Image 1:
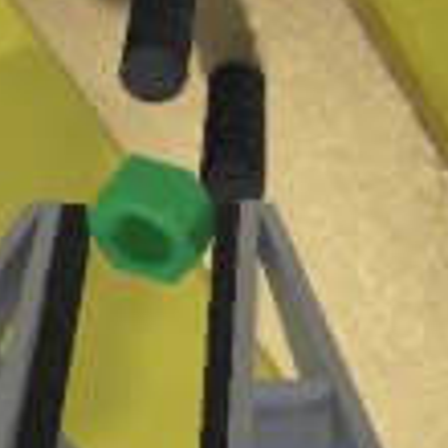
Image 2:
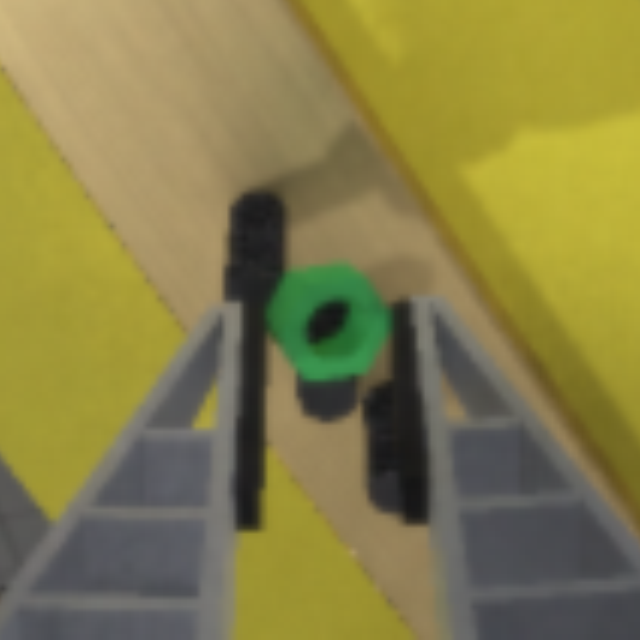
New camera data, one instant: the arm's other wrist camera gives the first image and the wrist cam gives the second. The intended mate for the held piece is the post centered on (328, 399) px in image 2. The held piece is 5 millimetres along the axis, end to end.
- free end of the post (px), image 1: [153, 76]
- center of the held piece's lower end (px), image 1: [165, 197]
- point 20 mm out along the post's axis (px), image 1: [133, 222]
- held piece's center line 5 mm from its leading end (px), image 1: [141, 239]
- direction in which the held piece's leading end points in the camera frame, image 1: [0.35, -0.58, 0.73]
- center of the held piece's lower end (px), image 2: [317, 312]
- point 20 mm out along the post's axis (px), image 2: [330, 519]
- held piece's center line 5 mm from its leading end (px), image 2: [337, 328]
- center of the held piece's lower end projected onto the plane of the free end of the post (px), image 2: [317, 302]
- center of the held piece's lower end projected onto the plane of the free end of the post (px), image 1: [167, 184]

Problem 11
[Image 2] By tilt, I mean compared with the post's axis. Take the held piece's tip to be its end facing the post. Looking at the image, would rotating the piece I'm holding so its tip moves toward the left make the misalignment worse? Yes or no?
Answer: Yes

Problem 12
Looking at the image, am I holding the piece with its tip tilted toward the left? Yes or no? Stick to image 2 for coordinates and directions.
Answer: Yes

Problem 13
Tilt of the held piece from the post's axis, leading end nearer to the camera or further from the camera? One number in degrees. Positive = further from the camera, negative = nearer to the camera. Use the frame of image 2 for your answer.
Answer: 11.7

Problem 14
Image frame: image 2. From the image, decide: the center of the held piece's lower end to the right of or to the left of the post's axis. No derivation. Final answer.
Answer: left

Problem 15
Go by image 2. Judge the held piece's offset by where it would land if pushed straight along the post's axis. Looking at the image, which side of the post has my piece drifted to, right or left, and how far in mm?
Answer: Left, 0.8 mm

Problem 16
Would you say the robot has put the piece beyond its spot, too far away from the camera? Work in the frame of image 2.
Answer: No

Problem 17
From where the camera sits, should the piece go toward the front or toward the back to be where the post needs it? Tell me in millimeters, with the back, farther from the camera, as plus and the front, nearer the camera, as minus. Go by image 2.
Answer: +11.2 mm
